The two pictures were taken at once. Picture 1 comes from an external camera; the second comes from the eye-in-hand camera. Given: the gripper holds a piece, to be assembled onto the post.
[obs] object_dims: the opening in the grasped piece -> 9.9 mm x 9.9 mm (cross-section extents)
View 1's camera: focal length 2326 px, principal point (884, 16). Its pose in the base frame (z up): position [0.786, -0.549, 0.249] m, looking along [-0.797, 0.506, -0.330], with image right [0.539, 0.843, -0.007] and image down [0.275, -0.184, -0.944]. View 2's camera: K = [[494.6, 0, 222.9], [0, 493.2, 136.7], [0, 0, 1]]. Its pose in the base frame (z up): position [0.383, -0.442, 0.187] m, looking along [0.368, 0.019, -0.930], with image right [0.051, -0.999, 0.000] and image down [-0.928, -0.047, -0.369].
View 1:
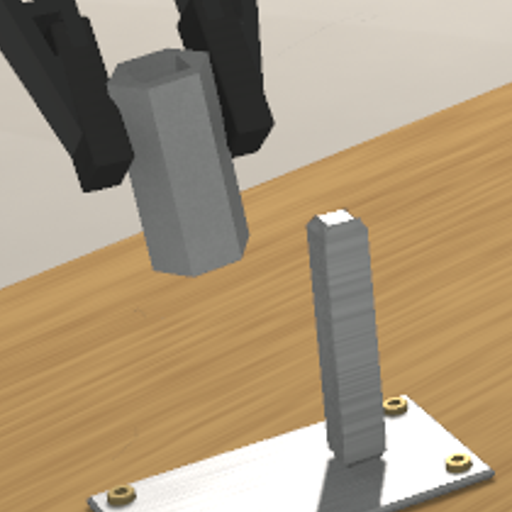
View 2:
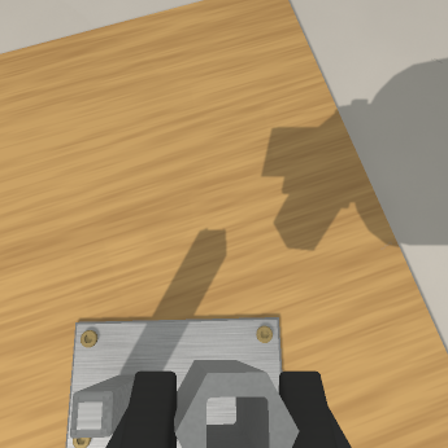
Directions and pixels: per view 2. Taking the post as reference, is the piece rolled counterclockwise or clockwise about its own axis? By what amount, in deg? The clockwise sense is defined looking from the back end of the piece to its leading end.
clockwise, 1°
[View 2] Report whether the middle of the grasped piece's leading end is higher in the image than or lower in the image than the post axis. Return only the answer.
higher
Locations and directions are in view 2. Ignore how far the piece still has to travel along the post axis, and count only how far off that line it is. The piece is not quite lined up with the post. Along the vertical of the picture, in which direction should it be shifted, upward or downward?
Downward
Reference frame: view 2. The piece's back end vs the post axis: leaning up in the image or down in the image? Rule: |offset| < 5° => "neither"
neither
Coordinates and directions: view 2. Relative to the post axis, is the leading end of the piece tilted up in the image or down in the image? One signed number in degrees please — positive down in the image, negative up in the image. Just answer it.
0
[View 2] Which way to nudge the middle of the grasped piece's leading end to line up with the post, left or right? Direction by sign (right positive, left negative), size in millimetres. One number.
-29
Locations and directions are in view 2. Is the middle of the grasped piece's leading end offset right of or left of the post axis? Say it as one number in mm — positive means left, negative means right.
-29
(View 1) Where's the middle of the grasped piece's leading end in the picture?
(202, 254)
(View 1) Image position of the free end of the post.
(335, 217)
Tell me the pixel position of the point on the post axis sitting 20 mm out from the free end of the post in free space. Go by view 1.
(327, 125)
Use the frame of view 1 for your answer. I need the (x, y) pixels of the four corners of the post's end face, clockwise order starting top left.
(309, 216), (345, 206), (362, 218), (325, 228)
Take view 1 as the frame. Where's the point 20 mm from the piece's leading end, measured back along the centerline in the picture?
(180, 161)
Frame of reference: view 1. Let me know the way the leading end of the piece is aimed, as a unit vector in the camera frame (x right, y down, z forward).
[0.10, 0.92, 0.39]
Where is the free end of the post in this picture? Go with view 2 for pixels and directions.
(89, 415)
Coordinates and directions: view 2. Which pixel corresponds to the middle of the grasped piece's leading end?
(214, 400)
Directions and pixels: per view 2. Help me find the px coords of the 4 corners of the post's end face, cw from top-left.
(74, 397), (107, 396), (105, 434), (71, 435)
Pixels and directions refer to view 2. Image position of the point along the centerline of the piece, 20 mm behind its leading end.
(224, 413)
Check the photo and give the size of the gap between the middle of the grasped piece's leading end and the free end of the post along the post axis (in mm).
1 mm
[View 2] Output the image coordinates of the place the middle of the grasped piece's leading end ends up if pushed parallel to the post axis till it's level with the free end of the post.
(214, 399)
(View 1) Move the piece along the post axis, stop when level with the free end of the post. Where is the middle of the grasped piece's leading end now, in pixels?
(202, 259)
